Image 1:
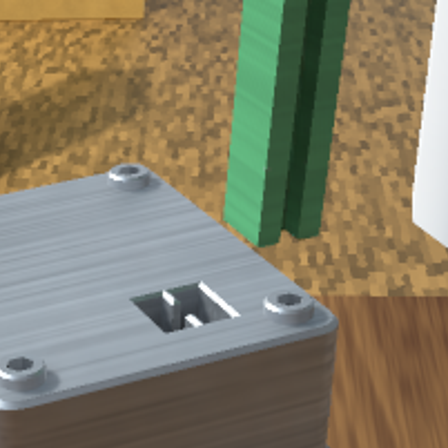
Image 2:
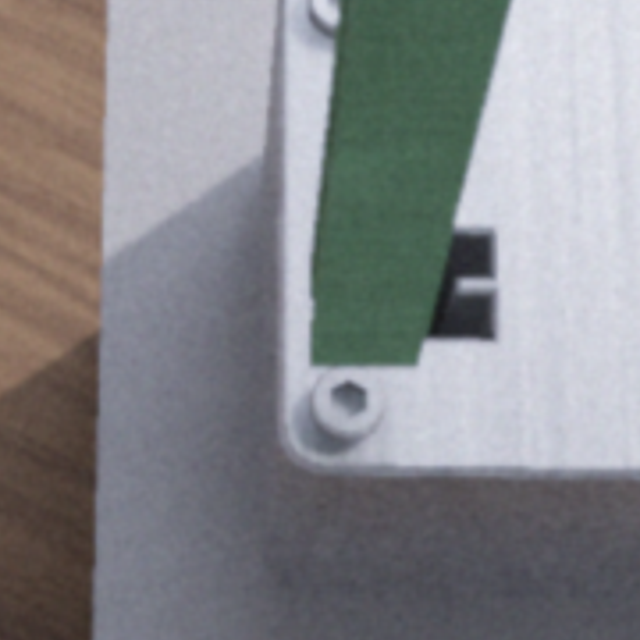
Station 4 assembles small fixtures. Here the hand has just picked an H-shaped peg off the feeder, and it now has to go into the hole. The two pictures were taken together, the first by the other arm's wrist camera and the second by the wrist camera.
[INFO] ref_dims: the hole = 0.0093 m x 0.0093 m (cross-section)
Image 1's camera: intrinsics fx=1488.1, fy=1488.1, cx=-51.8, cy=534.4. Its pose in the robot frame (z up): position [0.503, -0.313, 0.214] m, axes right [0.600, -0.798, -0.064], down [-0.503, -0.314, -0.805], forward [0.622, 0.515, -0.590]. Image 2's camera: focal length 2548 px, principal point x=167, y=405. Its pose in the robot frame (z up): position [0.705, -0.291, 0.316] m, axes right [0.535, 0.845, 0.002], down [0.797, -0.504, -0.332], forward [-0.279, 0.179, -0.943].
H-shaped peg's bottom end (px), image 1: x=270, y=230

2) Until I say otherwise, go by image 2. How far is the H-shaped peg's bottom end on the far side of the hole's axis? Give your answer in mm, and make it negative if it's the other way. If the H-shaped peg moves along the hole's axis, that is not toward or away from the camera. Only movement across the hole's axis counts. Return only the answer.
-9

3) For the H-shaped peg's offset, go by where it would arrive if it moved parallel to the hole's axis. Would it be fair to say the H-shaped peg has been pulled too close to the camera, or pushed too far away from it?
pulled
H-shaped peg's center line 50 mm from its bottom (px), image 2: x=415, y=29
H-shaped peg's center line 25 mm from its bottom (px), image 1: x=294, y=16
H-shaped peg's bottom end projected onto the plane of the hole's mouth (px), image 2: x=351, y=370

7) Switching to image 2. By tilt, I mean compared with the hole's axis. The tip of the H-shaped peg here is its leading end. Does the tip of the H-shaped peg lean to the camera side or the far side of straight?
It leans to the far side, by 2.3°.

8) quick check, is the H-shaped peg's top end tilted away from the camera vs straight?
no
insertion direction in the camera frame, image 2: [0.00, 0.33, 0.94]
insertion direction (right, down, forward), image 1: [0.06, 0.80, 0.59]
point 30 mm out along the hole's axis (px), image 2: x=478, y=122
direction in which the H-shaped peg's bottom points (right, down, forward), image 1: [0.02, 0.81, 0.59]

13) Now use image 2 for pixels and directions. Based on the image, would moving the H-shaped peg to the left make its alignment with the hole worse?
Yes

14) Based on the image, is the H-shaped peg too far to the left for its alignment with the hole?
Yes
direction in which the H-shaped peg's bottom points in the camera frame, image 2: [0.01, 0.30, 0.95]
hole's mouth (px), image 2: x=435, y=283
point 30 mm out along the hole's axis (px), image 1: x=191, y=70
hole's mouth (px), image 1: x=183, y=306
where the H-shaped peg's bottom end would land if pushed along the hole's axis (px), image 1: x=264, y=317
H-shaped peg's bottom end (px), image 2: x=362, y=318

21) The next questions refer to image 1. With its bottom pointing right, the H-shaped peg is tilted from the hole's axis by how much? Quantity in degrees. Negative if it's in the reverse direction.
-2.3

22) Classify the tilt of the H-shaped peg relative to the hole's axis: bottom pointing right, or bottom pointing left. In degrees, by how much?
left, 2.3°

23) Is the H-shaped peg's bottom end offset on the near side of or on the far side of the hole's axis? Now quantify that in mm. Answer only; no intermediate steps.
near side, 2 mm
